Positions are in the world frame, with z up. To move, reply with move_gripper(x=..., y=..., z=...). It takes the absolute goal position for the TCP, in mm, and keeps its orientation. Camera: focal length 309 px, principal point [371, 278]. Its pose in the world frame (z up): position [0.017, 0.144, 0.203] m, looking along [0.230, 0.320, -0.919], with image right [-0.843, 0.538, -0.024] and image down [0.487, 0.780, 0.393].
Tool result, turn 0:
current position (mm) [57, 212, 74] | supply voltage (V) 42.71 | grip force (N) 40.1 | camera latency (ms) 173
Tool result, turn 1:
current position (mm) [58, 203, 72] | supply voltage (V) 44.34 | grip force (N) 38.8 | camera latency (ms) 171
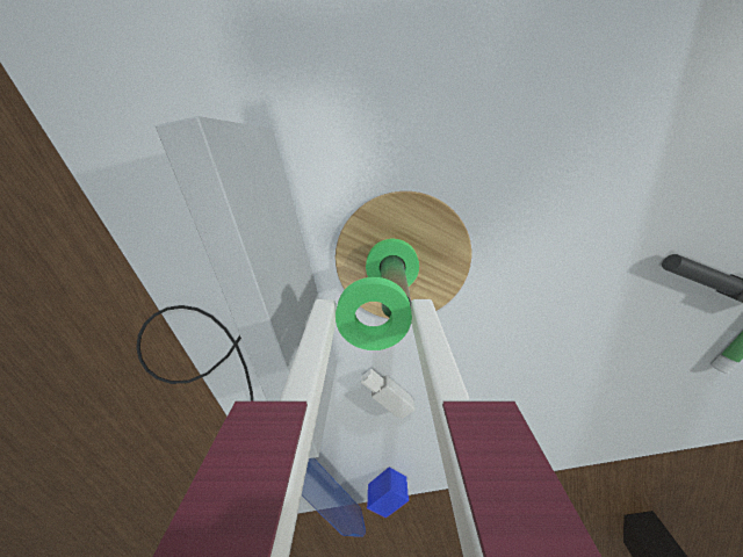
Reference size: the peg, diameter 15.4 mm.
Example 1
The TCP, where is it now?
[58, 203, 72]

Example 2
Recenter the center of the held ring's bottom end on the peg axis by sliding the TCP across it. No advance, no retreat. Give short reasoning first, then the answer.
Now at [58, 203, 72]
Move by [-9, 7, 0]
x: 58 - 9 = 49
y: 203 + 7 = 210
z: 72 + 0 = 72
Final answer: move_gripper(x=49, y=210, z=72)
